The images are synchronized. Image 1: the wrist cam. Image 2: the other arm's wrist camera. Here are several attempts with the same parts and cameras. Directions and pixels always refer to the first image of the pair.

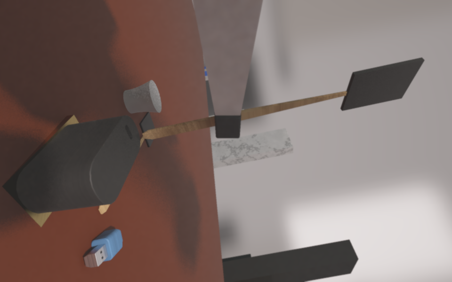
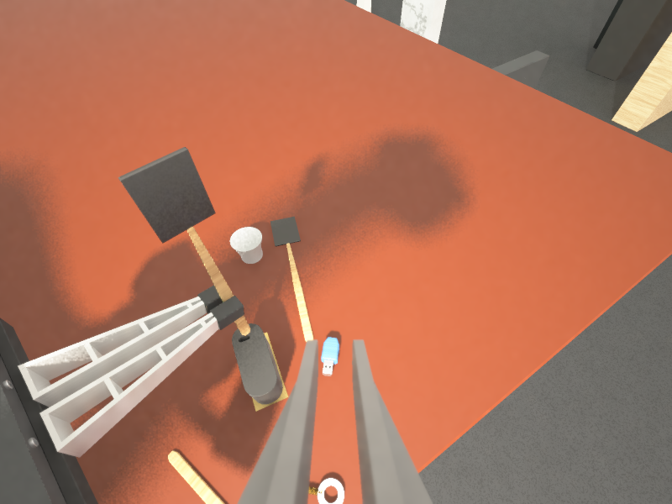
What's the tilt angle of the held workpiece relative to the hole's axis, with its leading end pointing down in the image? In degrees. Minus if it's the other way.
+3

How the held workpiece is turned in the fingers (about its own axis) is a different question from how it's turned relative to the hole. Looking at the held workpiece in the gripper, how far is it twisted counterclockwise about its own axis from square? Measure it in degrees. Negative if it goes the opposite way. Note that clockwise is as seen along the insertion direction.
0

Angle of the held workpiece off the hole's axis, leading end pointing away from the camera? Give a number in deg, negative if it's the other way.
-5

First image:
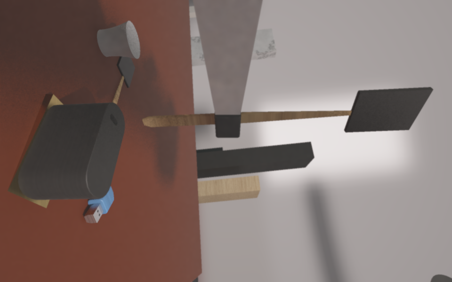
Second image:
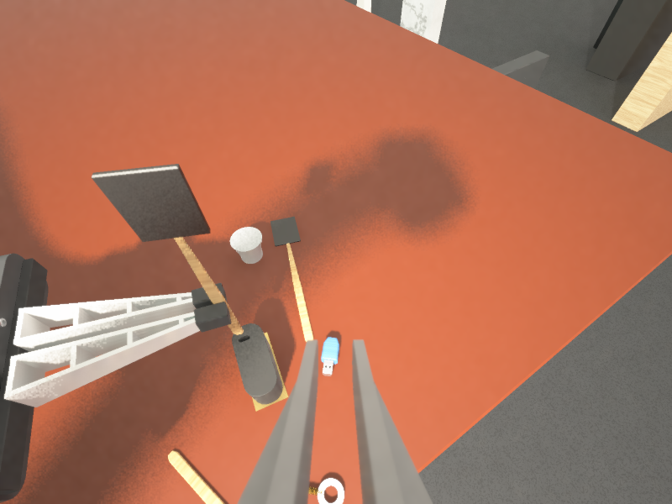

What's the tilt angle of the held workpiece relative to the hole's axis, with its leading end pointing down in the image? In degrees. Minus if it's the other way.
0

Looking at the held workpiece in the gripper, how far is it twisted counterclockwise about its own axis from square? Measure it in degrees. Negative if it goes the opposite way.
-10

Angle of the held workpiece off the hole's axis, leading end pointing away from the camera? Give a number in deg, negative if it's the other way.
-1
